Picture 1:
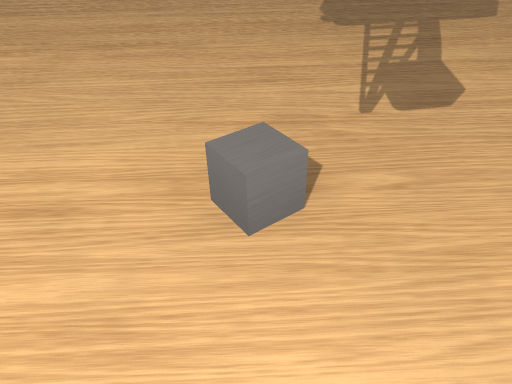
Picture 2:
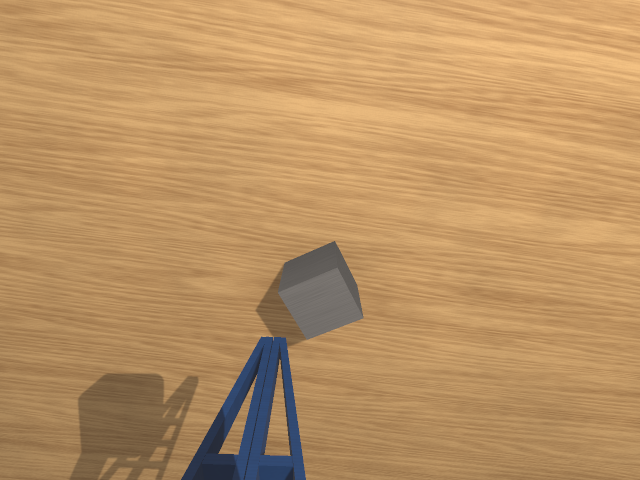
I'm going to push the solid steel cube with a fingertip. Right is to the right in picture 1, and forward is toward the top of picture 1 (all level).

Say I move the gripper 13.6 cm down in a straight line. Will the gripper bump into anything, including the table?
Yes
